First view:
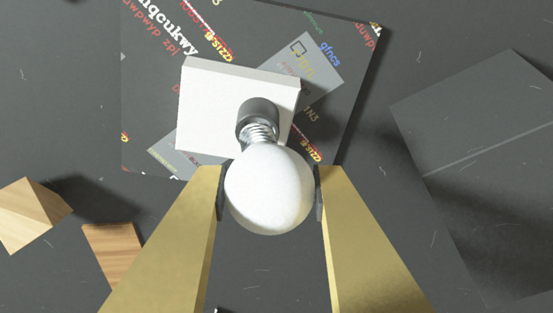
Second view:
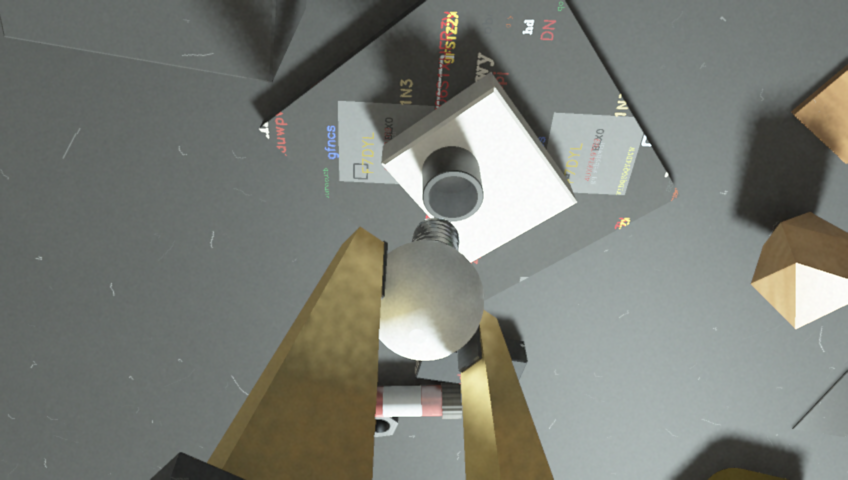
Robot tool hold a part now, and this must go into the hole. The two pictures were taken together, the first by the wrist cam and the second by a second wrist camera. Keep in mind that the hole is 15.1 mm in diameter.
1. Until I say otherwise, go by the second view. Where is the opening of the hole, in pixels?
(453, 197)
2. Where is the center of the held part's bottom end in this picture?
(436, 237)
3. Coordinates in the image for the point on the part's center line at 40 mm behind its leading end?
(420, 321)
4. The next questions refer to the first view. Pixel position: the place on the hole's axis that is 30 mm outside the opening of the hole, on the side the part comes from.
(253, 178)
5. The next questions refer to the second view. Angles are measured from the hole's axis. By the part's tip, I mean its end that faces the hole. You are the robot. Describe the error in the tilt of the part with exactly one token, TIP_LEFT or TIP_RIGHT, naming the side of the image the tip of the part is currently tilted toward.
TIP_RIGHT
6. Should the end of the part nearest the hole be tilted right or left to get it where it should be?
left
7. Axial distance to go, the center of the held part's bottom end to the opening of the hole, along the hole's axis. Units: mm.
13.4 mm
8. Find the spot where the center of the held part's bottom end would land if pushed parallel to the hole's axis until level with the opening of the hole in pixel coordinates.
(435, 211)
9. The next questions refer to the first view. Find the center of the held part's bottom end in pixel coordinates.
(256, 136)
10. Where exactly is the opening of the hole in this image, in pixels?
(257, 133)
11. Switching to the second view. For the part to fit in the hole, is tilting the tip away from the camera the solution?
No
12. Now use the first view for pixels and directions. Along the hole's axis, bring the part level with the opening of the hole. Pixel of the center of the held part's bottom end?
(258, 118)
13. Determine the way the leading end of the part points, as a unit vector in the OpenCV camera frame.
[-0.17, -0.58, 0.80]
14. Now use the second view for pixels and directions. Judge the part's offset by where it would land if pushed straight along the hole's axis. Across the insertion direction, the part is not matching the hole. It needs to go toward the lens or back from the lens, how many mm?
Toward the lens, 4.6 mm.
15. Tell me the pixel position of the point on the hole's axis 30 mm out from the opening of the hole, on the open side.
(458, 259)
